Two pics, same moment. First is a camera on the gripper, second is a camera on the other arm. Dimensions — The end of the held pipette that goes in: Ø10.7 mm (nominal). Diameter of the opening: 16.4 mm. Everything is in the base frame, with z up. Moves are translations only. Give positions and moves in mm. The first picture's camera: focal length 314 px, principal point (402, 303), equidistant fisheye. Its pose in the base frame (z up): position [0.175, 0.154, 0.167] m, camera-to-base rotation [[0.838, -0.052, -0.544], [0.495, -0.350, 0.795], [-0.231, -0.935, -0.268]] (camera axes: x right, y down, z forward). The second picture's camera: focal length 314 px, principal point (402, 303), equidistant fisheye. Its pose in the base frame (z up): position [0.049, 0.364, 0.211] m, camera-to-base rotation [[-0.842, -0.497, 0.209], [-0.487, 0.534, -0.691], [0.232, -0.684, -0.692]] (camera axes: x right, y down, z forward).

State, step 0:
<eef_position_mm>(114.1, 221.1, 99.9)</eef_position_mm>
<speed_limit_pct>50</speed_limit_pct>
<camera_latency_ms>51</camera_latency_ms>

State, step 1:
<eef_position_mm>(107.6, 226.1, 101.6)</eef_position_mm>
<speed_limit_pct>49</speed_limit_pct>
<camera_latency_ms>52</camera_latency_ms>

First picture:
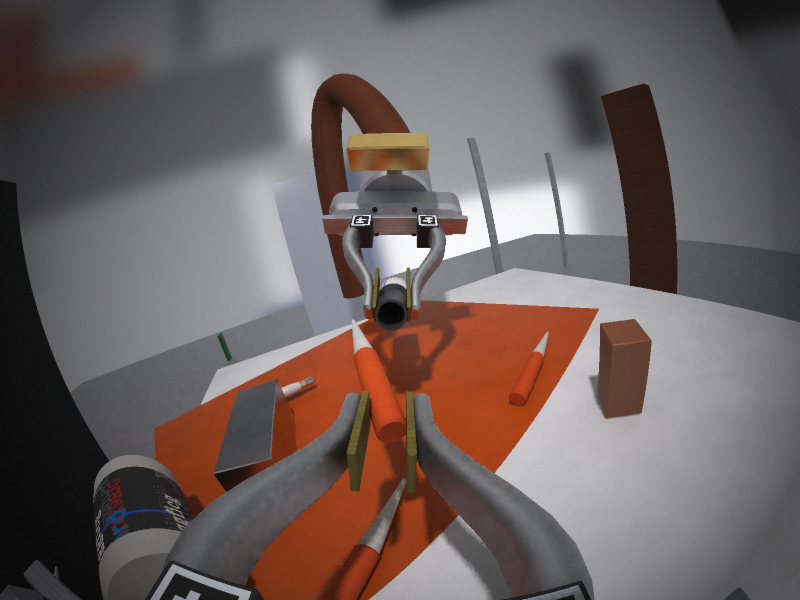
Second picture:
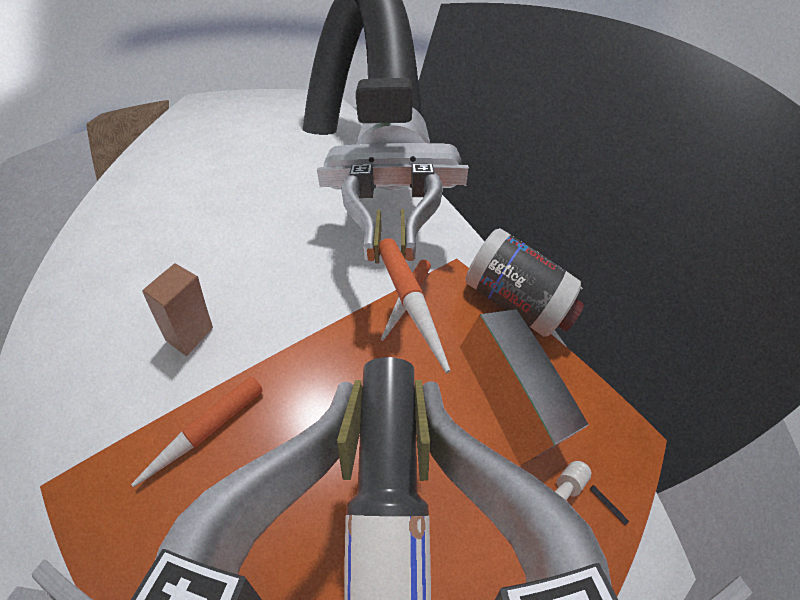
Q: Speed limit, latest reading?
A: 49%
